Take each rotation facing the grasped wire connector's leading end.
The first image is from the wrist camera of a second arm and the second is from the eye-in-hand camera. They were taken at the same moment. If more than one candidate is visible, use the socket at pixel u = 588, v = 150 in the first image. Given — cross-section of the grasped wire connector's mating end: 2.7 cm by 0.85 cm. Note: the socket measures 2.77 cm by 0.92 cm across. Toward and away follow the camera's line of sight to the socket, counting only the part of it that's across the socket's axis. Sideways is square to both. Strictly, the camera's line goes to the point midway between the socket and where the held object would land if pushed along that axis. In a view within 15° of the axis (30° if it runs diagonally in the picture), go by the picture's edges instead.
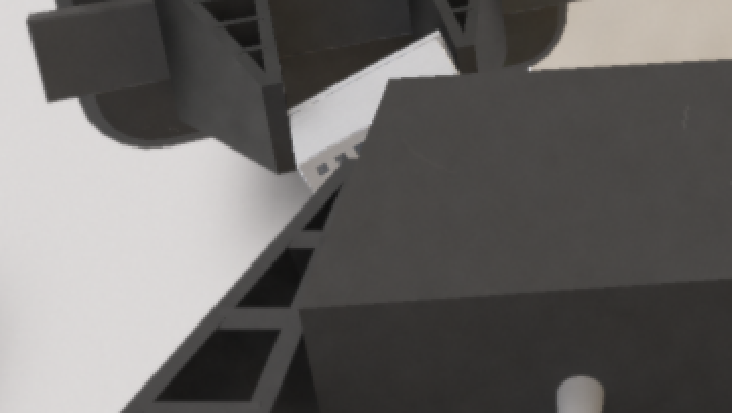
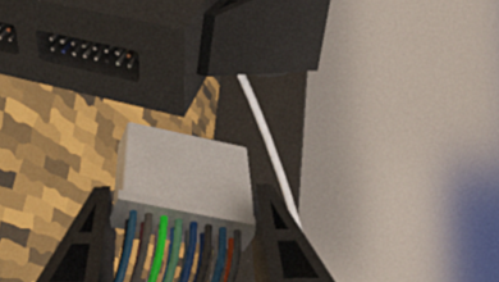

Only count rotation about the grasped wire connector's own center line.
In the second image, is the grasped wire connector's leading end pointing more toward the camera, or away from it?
Away
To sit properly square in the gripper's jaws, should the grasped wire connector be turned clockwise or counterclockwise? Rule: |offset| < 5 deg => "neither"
Clockwise
